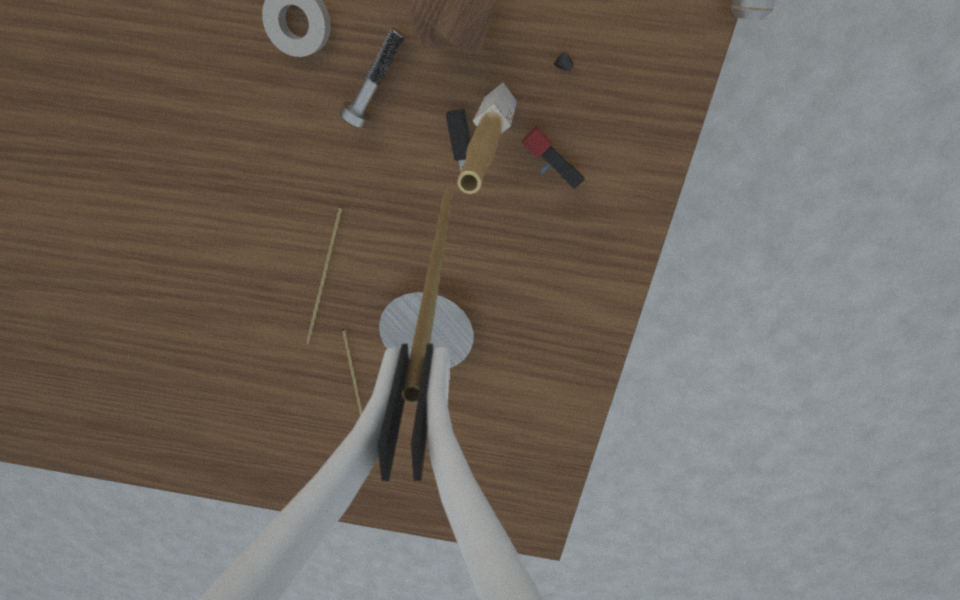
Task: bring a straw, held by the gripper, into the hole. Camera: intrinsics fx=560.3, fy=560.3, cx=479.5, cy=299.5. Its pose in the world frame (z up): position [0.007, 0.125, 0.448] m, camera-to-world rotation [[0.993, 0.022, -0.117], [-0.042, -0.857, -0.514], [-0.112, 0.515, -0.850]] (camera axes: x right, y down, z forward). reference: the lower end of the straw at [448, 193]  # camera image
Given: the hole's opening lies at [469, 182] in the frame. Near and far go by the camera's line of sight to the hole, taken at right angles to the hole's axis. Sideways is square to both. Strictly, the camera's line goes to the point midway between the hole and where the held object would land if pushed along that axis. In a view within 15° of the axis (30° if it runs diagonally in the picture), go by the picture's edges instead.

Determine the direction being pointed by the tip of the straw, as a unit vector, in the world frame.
[-0.12, -0.10, -0.99]
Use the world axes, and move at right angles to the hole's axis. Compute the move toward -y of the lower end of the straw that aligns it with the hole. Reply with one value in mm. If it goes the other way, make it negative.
0
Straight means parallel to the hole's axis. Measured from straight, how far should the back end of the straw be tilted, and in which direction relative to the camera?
8°, away from the camera
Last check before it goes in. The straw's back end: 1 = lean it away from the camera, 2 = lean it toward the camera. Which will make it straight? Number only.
1
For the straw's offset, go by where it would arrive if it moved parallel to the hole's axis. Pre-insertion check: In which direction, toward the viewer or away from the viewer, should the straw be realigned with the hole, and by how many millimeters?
Toward the viewer, 3 mm
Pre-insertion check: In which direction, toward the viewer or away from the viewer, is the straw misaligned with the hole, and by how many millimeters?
Away from the viewer, 3 mm
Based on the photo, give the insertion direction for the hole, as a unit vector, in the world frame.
[0.00, 0.00, -1.00]
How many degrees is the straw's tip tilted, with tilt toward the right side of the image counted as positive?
-4°
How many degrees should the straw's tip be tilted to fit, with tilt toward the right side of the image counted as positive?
4°
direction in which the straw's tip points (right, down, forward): [-0.01, -0.43, 0.90]
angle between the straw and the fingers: 0°
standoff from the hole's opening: 15 mm
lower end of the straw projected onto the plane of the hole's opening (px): [453, 182]
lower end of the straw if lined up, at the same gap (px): [464, 193]
